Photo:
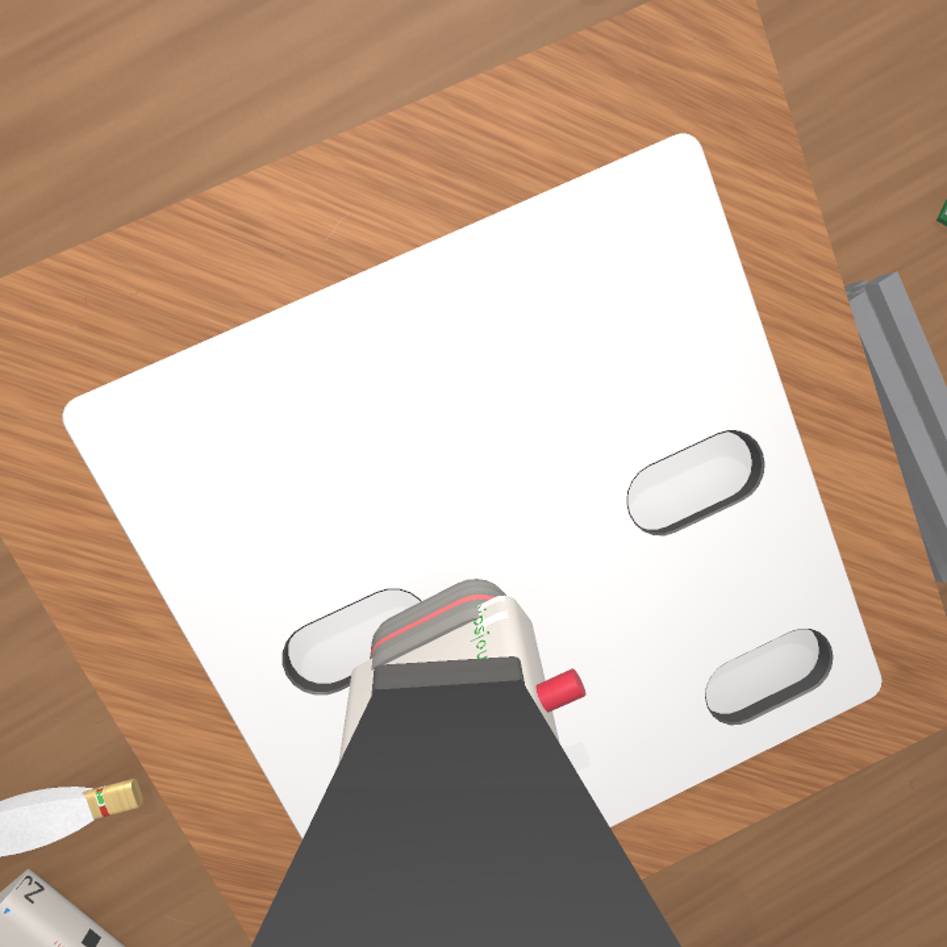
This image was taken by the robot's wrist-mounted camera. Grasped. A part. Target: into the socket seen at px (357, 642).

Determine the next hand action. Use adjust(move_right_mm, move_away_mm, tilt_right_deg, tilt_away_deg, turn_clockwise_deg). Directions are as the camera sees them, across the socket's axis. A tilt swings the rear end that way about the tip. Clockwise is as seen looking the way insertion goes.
adjust(-16.2, 9.1, 0, -22, 8)

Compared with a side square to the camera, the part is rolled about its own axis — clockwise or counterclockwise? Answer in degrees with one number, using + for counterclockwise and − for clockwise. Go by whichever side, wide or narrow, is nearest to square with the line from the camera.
+31

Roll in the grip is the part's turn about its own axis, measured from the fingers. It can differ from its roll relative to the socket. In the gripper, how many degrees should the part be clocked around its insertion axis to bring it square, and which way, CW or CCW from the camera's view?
30° CW

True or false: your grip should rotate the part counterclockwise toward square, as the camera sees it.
False
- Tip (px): (439, 620)
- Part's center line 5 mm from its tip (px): (440, 639)
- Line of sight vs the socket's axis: 25°
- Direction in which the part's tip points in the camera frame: [-0.08, -0.49, 0.87]
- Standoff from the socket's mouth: 9 mm
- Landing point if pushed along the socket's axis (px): (437, 603)
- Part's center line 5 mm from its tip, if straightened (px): (441, 631)
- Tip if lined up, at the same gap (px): (352, 662)
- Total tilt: 22°
